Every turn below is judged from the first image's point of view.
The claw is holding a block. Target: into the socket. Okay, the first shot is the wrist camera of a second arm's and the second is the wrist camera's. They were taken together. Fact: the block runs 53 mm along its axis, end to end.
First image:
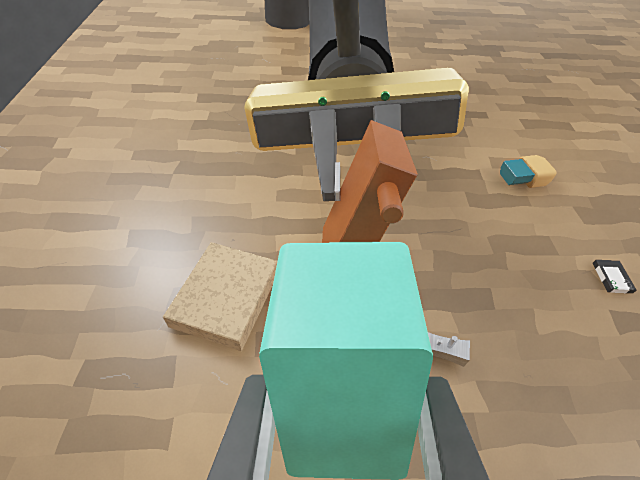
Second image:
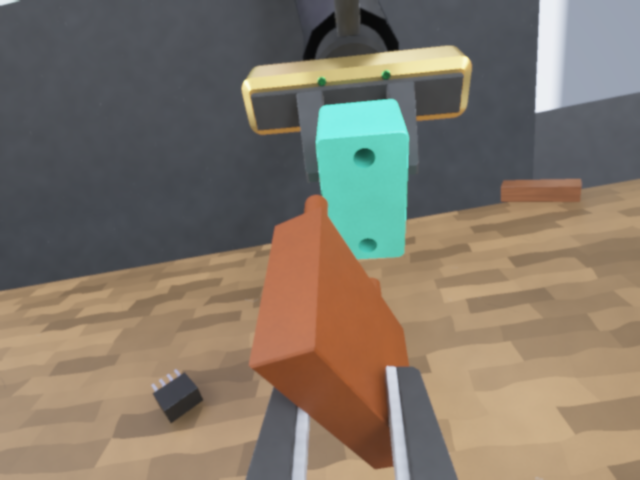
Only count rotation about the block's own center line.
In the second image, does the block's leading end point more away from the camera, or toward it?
Away
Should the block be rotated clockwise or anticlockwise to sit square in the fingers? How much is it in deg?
Anticlockwise, 25°
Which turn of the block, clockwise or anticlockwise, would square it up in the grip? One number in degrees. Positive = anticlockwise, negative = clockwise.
25
